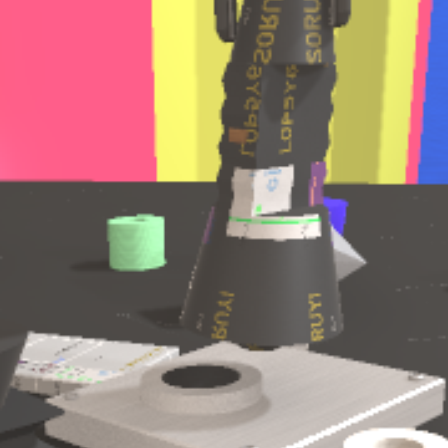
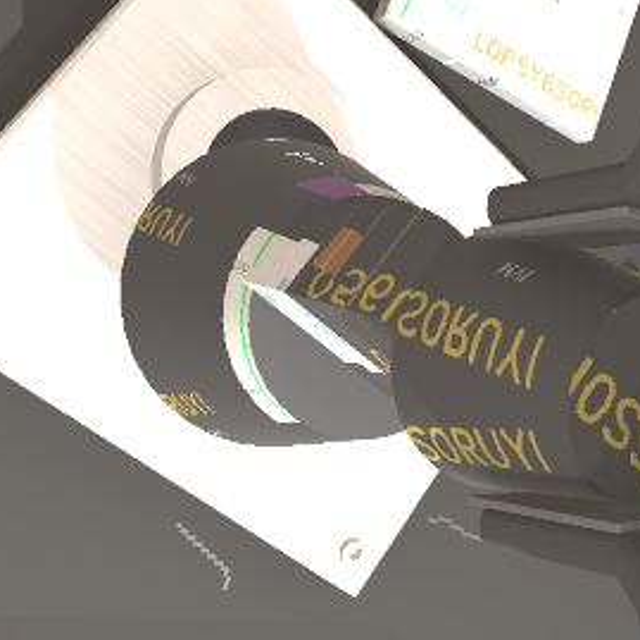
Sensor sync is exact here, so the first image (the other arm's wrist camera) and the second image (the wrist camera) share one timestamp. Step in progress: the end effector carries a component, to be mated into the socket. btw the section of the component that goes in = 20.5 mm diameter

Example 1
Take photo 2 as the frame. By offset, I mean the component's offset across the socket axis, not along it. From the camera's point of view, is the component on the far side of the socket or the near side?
The near side

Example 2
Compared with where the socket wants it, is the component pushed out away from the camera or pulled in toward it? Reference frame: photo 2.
Pulled in

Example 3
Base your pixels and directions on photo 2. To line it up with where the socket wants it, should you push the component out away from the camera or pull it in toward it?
Push out

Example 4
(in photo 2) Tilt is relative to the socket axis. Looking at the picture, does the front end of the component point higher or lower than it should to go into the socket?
higher

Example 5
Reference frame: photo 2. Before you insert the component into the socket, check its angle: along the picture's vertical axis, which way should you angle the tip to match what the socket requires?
Down

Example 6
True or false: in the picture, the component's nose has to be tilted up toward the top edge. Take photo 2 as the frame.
False

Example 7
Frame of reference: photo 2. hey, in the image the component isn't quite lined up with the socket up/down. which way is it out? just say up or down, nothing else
down

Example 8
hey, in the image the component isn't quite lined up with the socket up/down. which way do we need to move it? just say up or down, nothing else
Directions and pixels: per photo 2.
up

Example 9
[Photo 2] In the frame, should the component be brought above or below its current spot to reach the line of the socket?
Above
